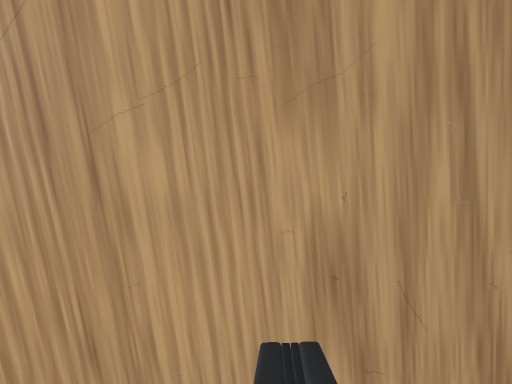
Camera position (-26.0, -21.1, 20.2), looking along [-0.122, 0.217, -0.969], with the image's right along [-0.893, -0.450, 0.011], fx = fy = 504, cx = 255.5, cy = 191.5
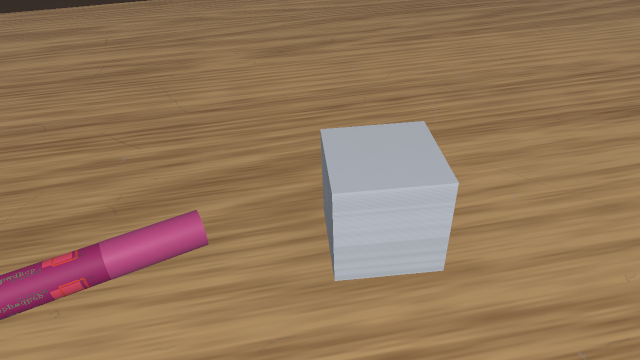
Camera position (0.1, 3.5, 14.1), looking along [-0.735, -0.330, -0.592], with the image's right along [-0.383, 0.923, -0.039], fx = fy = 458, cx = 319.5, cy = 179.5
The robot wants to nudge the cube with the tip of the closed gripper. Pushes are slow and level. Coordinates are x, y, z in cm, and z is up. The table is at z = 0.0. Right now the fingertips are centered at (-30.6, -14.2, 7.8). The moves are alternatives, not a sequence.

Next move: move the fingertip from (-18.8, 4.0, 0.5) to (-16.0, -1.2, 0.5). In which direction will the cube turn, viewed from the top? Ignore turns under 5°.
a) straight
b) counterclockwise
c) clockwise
b

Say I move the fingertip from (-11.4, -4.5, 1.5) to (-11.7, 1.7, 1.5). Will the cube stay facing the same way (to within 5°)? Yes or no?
No

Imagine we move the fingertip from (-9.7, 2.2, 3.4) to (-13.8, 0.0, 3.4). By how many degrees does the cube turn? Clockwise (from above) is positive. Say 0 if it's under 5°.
0

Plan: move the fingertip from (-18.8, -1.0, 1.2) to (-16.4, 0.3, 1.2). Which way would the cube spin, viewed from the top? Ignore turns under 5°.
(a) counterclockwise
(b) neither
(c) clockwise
c

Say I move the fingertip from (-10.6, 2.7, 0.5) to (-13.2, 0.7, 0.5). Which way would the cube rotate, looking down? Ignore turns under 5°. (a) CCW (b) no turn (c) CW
b

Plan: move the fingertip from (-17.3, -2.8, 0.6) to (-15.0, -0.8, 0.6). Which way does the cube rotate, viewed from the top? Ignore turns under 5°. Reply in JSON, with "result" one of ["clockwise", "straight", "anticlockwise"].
{"result": "straight"}

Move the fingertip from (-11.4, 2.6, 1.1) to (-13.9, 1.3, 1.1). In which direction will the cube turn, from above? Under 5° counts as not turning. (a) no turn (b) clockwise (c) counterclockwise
c
